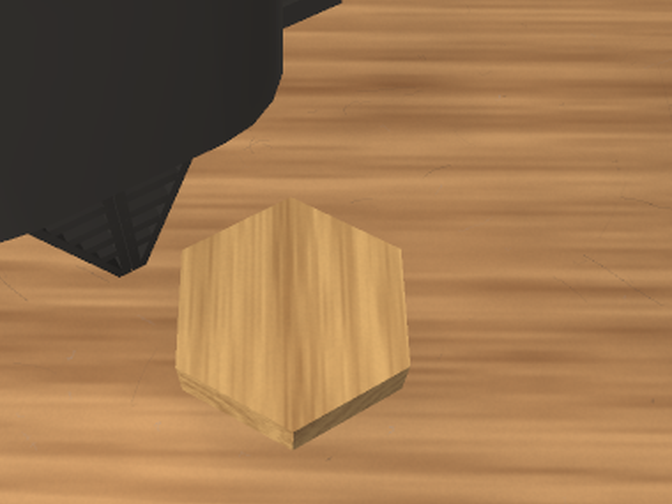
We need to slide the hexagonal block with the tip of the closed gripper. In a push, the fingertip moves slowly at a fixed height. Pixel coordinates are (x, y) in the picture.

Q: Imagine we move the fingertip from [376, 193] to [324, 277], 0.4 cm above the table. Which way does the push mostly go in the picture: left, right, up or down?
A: down

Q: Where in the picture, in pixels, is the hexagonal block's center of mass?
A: [291, 319]

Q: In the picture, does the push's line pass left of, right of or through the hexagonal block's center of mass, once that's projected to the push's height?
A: Through it

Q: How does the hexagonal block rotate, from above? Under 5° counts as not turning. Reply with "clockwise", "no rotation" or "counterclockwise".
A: no rotation
